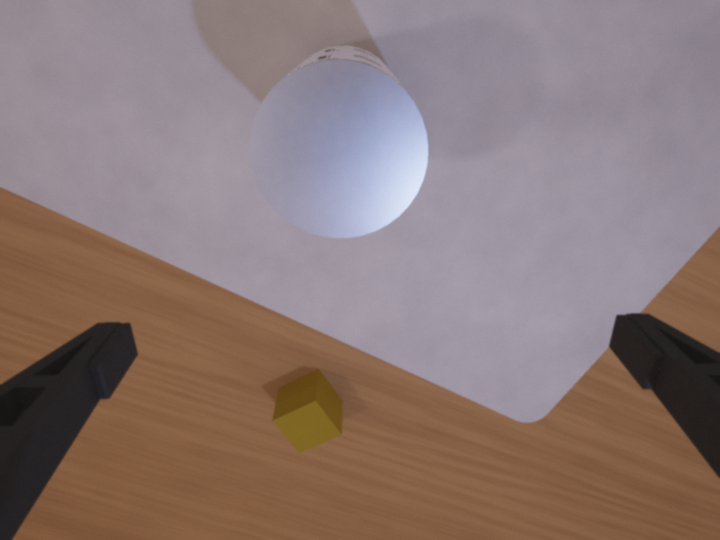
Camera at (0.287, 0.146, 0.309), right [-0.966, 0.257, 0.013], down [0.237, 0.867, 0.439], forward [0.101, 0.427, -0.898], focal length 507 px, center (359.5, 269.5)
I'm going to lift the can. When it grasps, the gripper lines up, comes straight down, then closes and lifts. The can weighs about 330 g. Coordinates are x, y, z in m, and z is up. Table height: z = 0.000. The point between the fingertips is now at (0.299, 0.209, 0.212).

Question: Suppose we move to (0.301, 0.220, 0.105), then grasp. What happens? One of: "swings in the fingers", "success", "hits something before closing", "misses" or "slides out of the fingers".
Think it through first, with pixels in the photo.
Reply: Open fingertips: (240, 220) and (493, 216)
Their height above the table: 0.105 m
Way in: clear.
The fingers overlap it by 0.017 m from their tips.
They meet a corner or a slope.
That's too steep for friction to hold.
Answer: slides out of the fingers

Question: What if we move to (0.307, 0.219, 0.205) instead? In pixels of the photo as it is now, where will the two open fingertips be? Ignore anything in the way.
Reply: (135, 359) and (566, 351)
